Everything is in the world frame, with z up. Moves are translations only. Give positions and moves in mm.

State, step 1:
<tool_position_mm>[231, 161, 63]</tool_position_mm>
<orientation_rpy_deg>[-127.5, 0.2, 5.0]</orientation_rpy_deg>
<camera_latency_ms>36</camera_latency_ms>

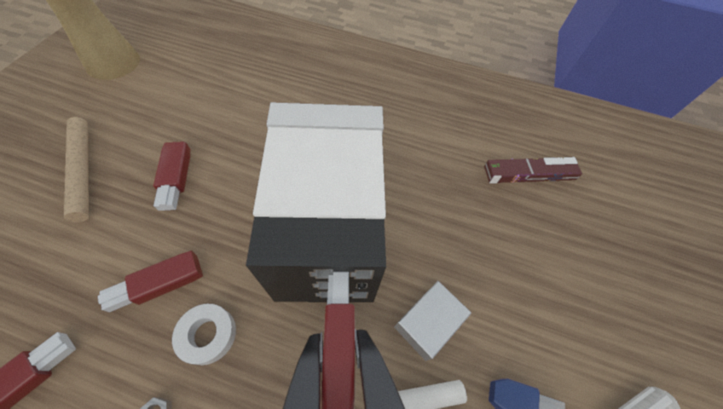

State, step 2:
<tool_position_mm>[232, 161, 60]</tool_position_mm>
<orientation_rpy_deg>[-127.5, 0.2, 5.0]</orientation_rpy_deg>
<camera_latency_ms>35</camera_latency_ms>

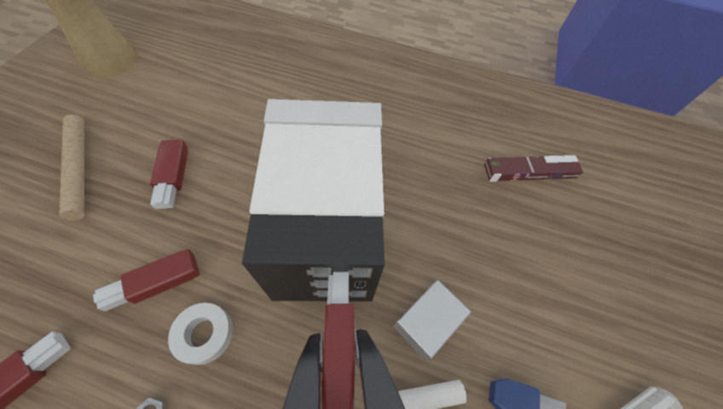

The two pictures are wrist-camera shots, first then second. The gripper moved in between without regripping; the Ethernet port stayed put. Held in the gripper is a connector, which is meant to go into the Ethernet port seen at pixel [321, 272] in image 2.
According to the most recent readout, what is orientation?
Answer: [-127.5, 0.2, 5.0]
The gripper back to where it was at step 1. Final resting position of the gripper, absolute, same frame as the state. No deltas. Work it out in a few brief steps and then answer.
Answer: Now at [232, 161, 60]
Move by [-1, 0, 3]
x: 232 - 1 = 231
y: 161 + 0 = 161
z: 60 + 3 = 63
Final answer: [231, 161, 63]
